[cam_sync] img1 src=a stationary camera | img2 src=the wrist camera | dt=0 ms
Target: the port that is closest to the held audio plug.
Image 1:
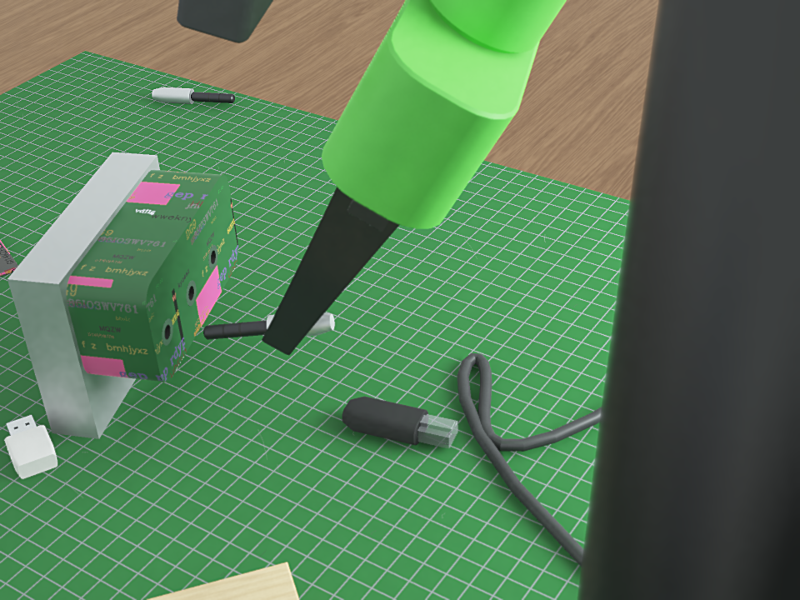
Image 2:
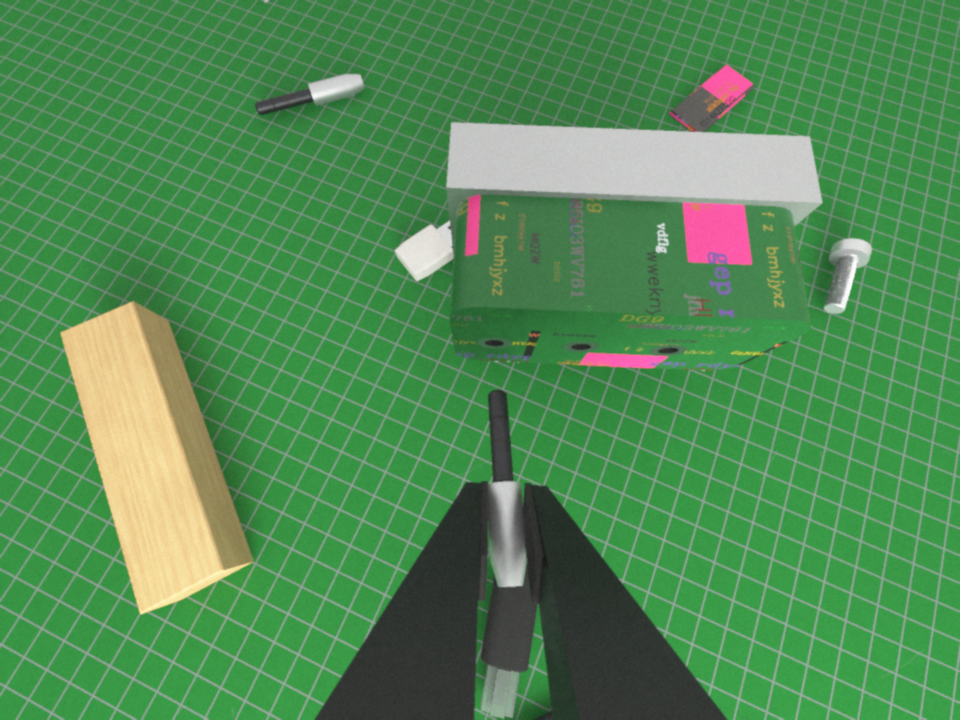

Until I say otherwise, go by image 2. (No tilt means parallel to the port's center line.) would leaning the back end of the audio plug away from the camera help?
yes
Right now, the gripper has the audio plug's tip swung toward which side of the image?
Left
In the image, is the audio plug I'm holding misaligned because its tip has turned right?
No
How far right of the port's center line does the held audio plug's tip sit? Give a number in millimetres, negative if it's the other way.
+1.5
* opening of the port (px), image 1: (167,332)
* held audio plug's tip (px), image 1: (205,332)
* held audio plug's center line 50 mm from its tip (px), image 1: (315,323)
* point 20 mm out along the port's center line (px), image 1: (210,336)
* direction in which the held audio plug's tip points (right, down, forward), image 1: [-0.97, 0.09, 0.22]
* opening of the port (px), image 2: (494,343)
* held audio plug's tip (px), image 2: (497,392)
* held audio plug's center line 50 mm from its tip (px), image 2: (508,556)
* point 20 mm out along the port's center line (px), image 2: (492,400)
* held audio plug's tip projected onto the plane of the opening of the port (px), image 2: (498,342)
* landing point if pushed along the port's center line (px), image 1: (168,329)
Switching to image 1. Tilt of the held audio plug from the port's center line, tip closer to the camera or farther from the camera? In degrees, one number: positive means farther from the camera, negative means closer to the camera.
+1
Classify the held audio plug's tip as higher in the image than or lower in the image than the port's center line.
higher
